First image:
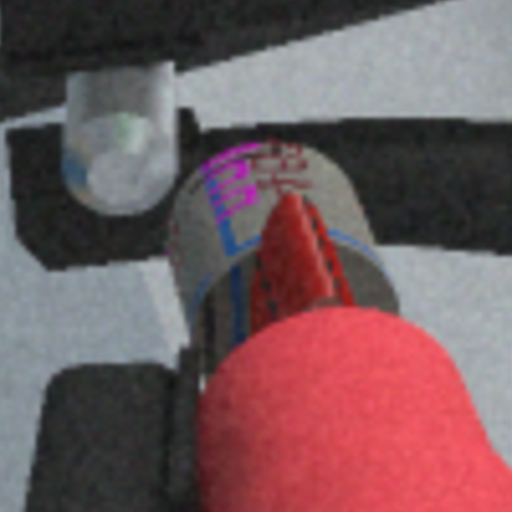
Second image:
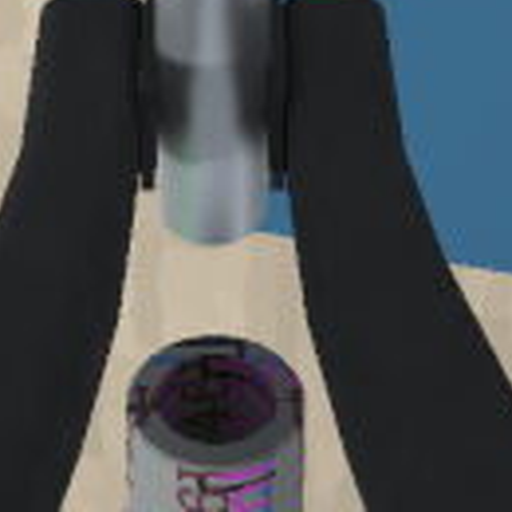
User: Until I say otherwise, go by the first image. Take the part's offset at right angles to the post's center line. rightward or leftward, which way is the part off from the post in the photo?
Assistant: rightward
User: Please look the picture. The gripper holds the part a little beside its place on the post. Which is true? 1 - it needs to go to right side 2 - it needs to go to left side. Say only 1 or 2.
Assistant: 2
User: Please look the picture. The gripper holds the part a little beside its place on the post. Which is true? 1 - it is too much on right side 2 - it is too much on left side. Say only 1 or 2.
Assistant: 1
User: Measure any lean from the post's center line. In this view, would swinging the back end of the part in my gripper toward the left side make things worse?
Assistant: No
